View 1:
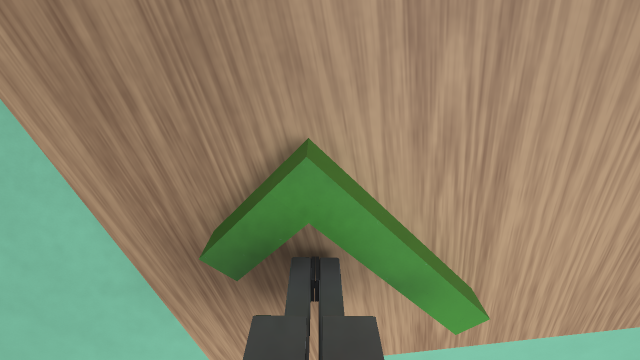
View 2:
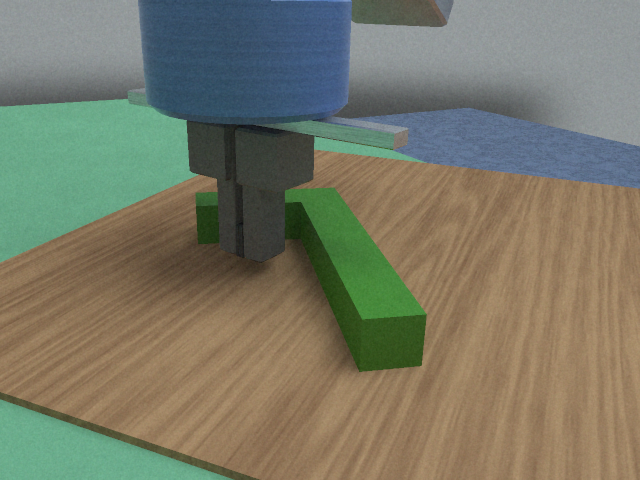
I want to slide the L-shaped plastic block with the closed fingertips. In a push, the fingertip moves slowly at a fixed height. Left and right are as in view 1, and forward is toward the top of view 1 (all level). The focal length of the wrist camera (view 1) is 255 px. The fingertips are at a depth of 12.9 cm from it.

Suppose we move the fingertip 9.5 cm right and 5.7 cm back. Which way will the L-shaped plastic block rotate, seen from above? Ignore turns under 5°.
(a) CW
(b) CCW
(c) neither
c
